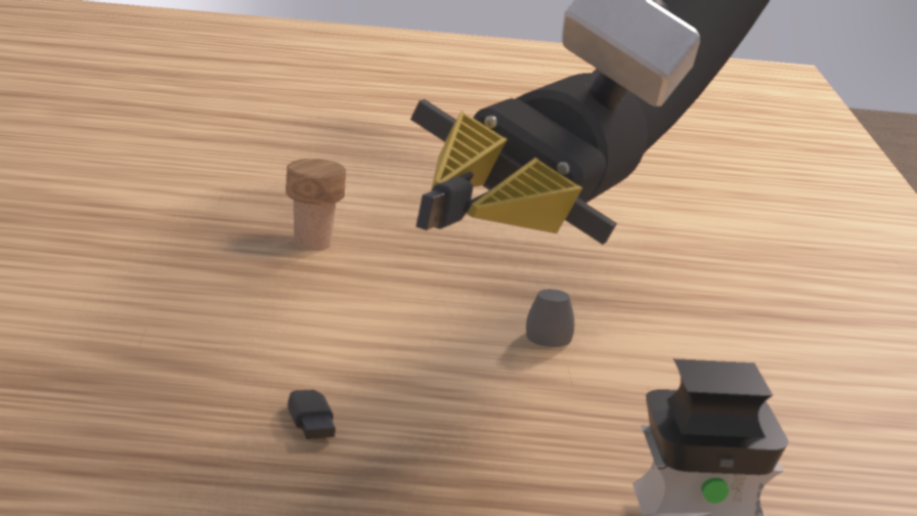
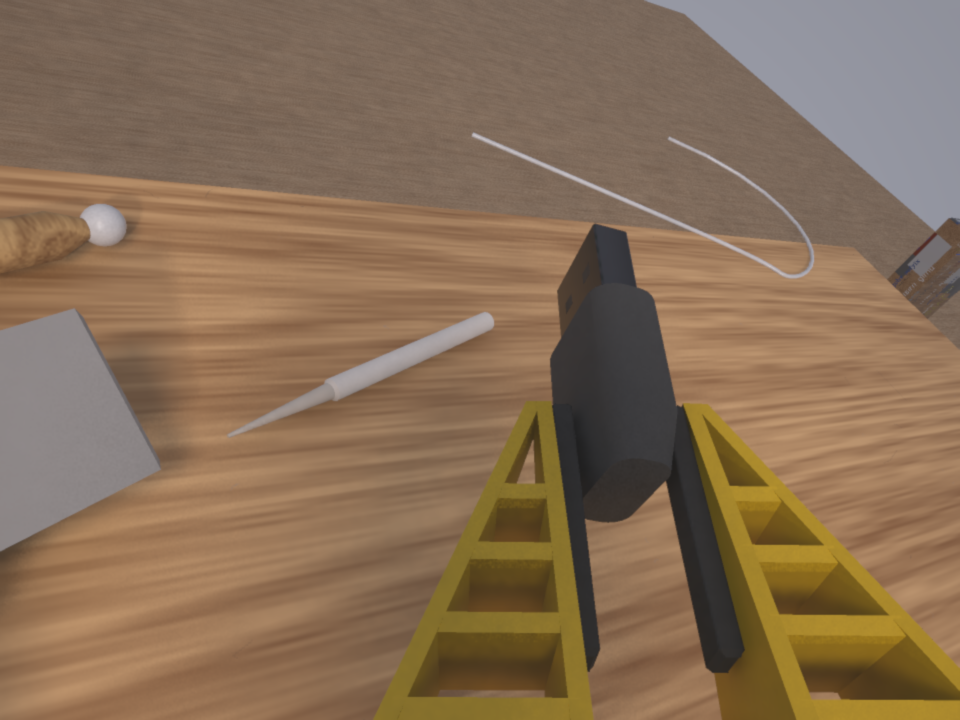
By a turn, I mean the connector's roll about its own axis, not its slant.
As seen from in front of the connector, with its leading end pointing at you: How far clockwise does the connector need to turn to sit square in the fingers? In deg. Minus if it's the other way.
15.7

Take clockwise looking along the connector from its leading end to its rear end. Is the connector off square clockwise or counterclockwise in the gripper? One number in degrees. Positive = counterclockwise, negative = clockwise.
15.7

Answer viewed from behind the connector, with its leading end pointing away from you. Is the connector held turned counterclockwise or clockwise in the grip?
Clockwise

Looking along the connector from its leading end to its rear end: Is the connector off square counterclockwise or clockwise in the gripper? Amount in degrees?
15.7° counterclockwise
